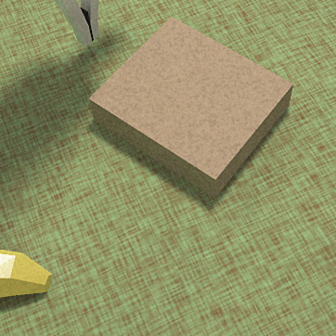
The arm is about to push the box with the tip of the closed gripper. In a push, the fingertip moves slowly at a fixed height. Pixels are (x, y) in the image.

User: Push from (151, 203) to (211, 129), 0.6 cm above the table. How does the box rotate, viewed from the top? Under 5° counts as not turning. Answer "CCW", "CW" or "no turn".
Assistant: CCW
